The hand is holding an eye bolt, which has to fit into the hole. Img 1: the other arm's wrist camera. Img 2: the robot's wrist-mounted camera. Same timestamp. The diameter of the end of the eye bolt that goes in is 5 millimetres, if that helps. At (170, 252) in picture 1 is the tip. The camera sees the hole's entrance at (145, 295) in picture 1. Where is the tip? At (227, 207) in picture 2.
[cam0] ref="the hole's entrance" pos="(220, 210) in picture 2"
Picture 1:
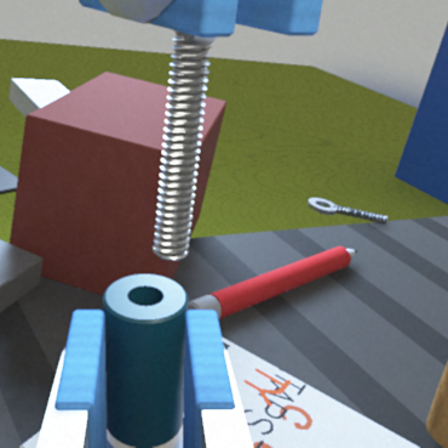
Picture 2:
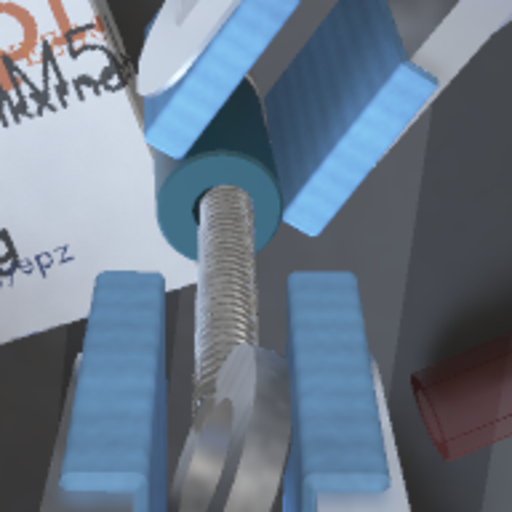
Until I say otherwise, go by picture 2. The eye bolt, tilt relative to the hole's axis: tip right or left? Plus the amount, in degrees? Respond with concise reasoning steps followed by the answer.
Tip at (227, 207)
30 mm back along its center line: (226, 406)
If it were straight, that would be at (258, 408)
The difference has a component of 31.5 px left
At about 14.02 px/mm, that's 31.5 / 14.02 = 2.2 mm
Its back end leans asin(2.2 / 30) = 4° that way, so its tip points right
So: right, 4°
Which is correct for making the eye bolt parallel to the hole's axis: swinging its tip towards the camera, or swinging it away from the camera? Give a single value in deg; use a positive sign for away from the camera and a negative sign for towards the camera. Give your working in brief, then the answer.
Tip at (227, 207)
30 mm back along its center line: (226, 406)
If it were straight, that would be at (258, 408)
The difference has a component of 6.1 px towards the camera
At about 11.93 px/mm, that's 6.1 / 11.93 = 0.5 mm
Its back end leans asin(0.5 / 30) = 1° that way, so its tip points away from the camera
So: -1
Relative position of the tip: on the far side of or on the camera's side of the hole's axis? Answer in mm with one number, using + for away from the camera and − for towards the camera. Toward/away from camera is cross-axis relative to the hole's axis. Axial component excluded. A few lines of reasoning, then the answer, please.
Picture 2: tip at (227, 207), hole at (220, 210)
Picture 1: tip at (170, 252), hole at (145, 295)
Let g be the gap along the axis, d the offset away from picture 2's camera, and s the offset to the right in picture 2
s ≈ 0.7 mm
In picture 2 it looks -0.2 mm out along the axis: 0.48 g + 0.88 d = -0.2
In picture 1 it looks 5.8 mm out along the axis: 0.84 g + 0.4 d - 0.37 s = 5.8
Solving: g = 9.9 mm, d = -5.6 mm
So: -5.6
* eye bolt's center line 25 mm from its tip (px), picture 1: (188, 75)
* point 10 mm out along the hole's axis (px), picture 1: (146, 236)
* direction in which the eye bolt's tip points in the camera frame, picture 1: [-0.08, 0.95, 0.31]
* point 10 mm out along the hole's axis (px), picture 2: (227, 261)
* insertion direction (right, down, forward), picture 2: [-0.08, -0.28, 0.96]
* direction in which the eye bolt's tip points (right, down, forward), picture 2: [0.00, -0.27, 0.96]
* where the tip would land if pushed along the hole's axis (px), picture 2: (219, 158)
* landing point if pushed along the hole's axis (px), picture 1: (168, 314)
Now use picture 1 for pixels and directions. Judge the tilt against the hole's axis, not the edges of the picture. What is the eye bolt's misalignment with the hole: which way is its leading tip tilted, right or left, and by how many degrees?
Left, 4 degrees
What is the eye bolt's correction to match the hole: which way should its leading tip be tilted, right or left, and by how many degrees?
Right, 4 degrees
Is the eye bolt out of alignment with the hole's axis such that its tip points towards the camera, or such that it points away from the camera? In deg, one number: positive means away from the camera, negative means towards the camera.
-2
